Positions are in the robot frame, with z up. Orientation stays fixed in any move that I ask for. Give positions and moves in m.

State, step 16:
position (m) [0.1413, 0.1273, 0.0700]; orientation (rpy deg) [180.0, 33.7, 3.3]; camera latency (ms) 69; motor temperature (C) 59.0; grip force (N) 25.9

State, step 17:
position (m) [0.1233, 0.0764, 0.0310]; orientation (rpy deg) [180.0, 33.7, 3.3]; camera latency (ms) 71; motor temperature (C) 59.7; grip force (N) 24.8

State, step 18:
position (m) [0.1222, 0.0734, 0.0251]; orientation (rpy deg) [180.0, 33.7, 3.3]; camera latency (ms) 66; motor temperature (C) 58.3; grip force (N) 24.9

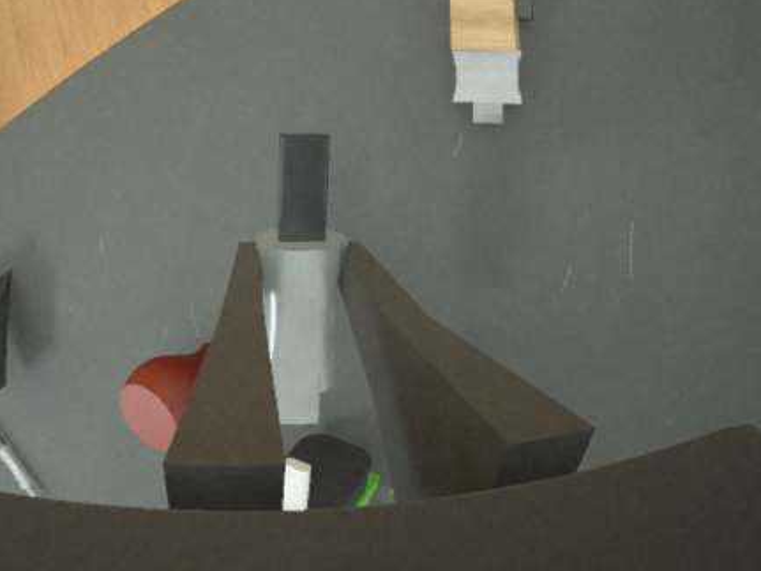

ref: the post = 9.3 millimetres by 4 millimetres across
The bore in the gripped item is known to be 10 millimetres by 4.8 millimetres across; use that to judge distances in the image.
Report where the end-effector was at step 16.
[0.1413, 0.1273, 0.0700]
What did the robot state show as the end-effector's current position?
[0.1222, 0.0734, 0.0251]
